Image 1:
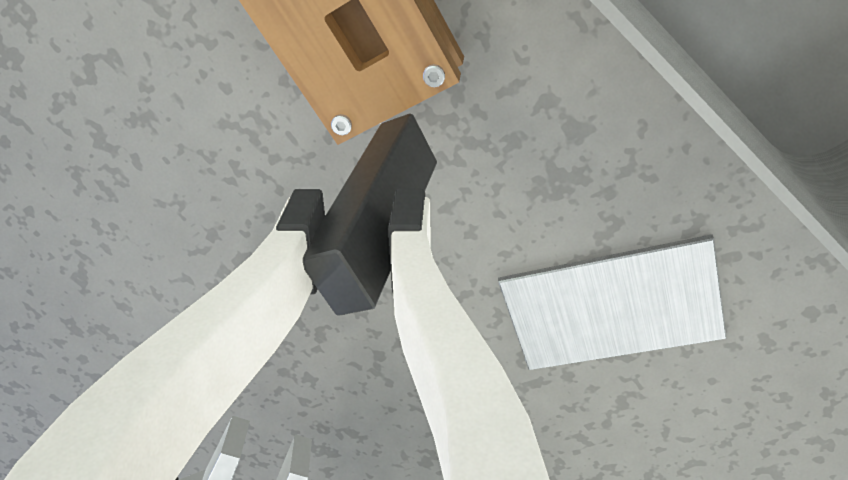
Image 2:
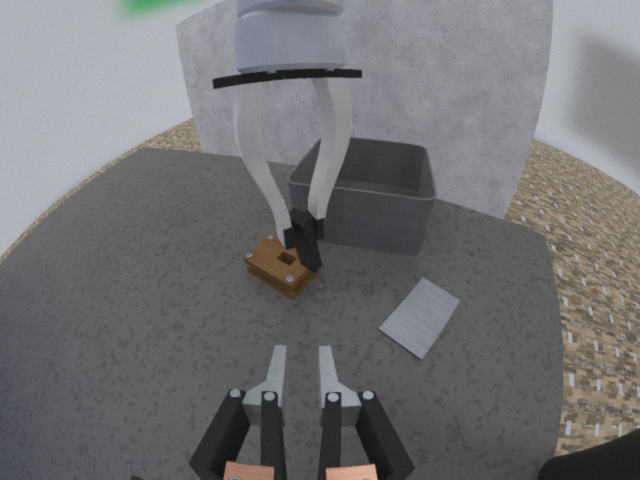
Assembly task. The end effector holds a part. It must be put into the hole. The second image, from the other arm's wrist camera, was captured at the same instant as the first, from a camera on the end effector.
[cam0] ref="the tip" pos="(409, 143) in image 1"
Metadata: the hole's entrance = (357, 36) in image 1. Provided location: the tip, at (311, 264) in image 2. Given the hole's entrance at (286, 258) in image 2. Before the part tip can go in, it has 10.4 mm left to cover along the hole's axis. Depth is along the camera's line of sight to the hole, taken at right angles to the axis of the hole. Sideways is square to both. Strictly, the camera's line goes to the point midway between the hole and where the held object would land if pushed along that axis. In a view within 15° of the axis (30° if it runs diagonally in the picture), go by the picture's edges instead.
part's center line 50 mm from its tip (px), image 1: (357, 245)
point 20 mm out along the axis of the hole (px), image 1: (342, 57)
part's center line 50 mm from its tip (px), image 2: (301, 229)
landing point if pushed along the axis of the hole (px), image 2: (312, 271)
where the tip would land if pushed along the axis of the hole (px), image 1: (413, 129)

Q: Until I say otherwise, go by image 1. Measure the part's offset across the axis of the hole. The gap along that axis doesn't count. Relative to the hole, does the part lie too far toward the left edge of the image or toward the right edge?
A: It lies too far toward the right edge.

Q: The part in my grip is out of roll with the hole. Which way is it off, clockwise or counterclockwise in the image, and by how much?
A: Clockwise, by 5°.

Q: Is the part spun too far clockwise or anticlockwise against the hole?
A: clockwise

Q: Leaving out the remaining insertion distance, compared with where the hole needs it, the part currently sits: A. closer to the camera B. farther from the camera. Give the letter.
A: B

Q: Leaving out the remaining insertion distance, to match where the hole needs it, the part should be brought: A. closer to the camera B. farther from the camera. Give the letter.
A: A

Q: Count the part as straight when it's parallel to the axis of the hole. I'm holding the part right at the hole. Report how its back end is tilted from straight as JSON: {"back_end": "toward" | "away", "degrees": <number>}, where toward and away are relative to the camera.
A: {"back_end": "away", "degrees": 8}

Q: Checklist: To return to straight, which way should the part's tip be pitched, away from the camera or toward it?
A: The tip should be pitched 8° away from the camera.

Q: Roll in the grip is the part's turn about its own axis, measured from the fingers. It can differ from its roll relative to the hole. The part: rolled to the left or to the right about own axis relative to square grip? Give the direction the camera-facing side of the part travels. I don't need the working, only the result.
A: left
